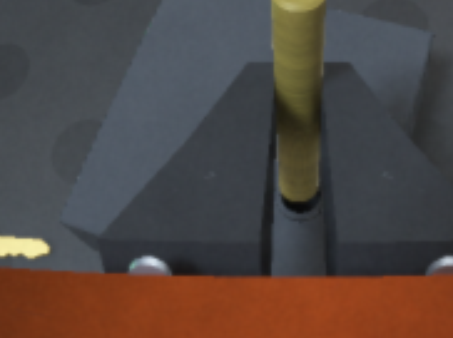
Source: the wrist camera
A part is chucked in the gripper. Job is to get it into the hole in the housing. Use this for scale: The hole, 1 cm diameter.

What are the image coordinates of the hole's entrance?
[300, 194]
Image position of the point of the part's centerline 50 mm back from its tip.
[298, 52]
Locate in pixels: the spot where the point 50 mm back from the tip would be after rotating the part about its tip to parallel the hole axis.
[276, 87]
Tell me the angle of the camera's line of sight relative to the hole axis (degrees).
20 deg
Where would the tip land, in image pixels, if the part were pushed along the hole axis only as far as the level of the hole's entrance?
[300, 195]
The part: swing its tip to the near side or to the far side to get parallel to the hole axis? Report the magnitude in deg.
far side, 8 deg
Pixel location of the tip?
[298, 186]
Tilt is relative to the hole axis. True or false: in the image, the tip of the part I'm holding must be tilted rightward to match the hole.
True
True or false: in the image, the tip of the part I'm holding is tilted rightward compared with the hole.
False
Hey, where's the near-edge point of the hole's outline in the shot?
[304, 212]
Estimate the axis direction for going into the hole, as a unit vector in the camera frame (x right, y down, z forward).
[0.08, 0.46, 0.88]
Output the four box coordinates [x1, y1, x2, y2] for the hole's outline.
[280, 175, 320, 213]
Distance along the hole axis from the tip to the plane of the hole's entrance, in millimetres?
6.0 mm
